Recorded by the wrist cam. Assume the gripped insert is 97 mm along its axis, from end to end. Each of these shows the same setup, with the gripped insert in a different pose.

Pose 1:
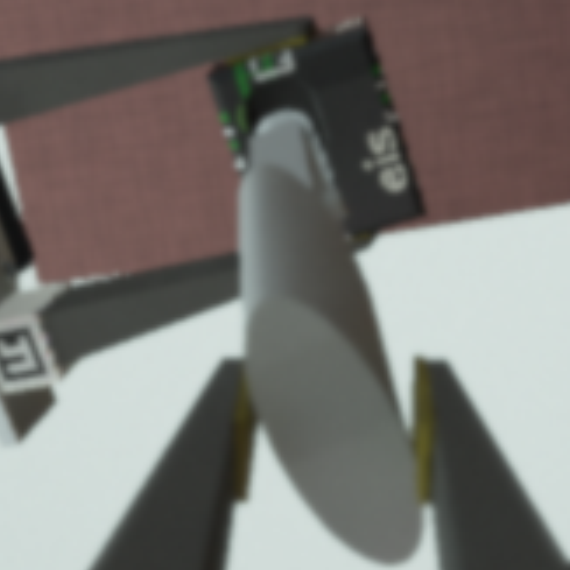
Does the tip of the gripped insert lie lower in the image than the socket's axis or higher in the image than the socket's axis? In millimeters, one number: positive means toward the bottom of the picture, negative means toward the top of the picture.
2

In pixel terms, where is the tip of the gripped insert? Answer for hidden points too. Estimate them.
(292, 151)

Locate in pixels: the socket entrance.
(286, 127)

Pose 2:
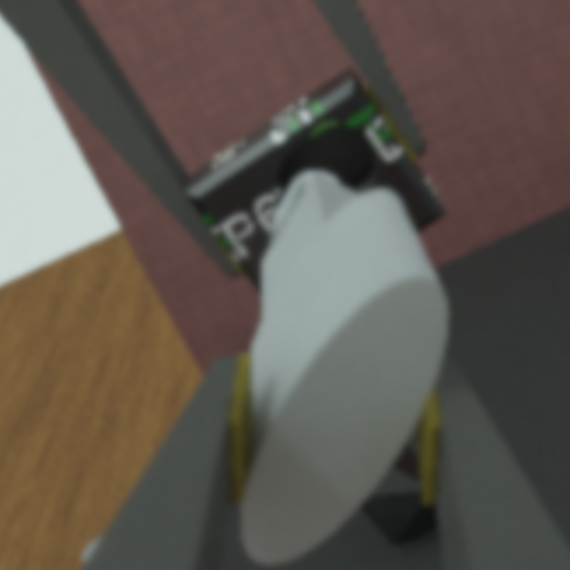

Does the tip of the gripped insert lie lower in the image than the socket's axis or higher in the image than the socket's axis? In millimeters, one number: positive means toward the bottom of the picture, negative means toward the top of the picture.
5

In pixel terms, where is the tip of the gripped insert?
(308, 212)

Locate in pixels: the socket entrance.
(328, 171)

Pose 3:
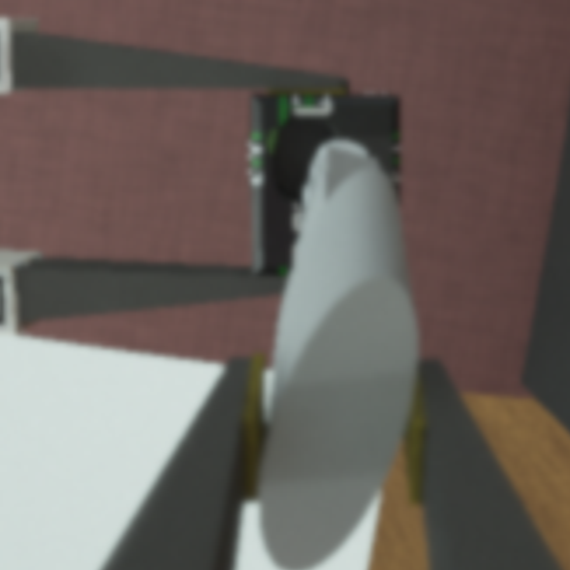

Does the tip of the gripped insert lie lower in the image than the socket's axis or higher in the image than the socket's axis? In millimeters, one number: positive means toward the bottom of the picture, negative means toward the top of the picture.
0

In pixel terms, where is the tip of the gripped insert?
(337, 182)

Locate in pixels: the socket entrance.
(307, 160)

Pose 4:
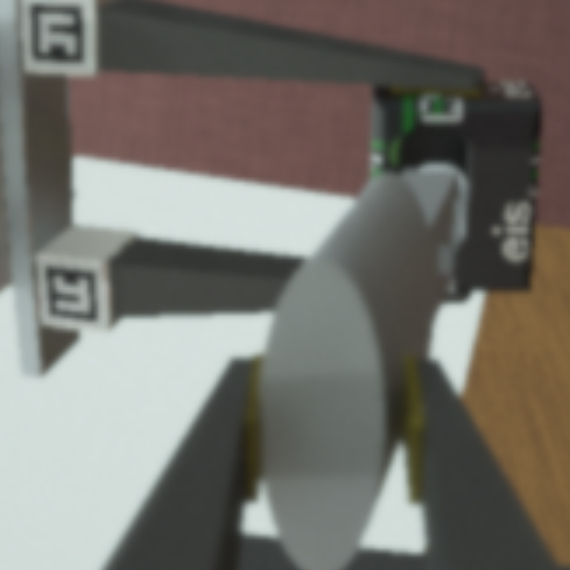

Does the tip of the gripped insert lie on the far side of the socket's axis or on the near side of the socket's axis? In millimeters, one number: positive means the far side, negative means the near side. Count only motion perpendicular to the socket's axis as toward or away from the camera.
2

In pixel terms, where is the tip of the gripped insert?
(438, 206)

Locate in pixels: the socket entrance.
(434, 172)
